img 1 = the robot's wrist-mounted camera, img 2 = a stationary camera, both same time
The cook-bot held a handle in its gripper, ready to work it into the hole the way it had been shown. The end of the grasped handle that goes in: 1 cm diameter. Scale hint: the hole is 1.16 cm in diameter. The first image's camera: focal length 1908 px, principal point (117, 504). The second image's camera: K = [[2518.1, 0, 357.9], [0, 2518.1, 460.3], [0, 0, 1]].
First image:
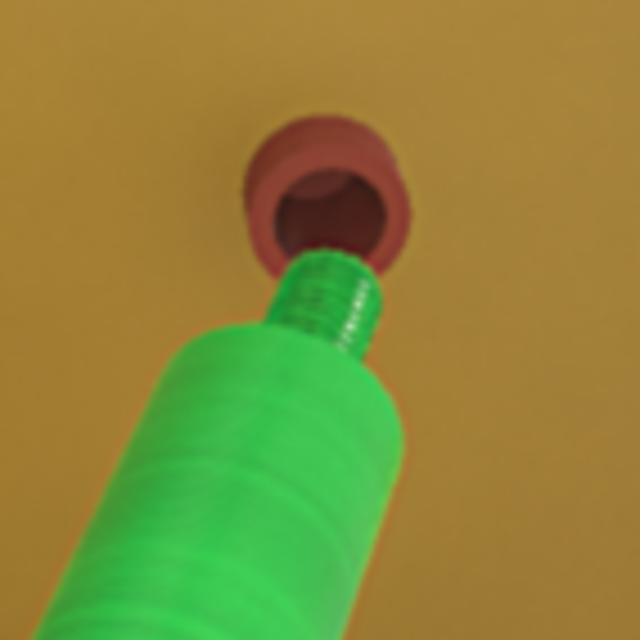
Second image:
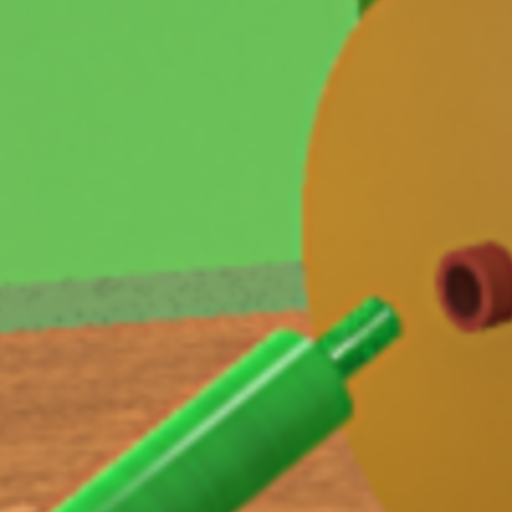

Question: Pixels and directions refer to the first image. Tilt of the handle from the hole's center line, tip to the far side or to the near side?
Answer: Near side
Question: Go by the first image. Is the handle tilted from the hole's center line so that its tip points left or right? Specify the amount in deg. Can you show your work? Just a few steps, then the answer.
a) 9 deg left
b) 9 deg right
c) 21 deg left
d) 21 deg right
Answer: Tip at (332, 293)
30 mm back along its center line: (247, 499)
If it were straight, that would be at (373, 452)
The difference has a component of 135.5 px left
At about 12.45 px/mm, that's 135.5 / 12.45 = 10.9 mm
Its back end leans asin(10.9 / 30) = 21° that way, so its tip points right
Answer: d
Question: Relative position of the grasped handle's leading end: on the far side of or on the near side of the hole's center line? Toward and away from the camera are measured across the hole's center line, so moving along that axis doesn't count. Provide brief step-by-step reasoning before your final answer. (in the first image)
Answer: The first image: tip at (332, 293), hole at (329, 221)
The second image: tip at (385, 316), hole at (463, 291)
Let g be the gap along the axis, d the offset away from the first image's camera, and s the offset to the right in the first image
s ≈ -1.5 mm
In the first image it looks 6.4 mm out along the axis: 0.4 g + 0.92 d + 0.01 s = 6.4
In the second image it looks 15.6 mm out along the axis: 0.79 g - 0.54 d - 0.29 s = 15.6
Solving: g = 18.5 mm, d = -1.1 mm
Answer: Near side
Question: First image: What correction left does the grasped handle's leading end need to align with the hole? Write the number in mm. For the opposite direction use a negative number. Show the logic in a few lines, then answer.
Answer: Tip at (332, 293), hole at (329, 221)
Gap along the axis ≈ 18.5 mm
Pushed straight in, it lands at (312, 216)
Its miss has a component of 15.1 px left
Scale that way ≈ 9.98 px/mm
Offset = 15.1 / 9.98 = 1.5 mm
Answer: -1.5
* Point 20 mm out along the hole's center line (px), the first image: (352, 305)
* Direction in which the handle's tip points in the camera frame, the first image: [0.31, -0.64, 0.70]
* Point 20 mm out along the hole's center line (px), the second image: (383, 312)
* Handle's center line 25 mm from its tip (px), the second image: (294, 390)
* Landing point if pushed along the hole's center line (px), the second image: (459, 297)
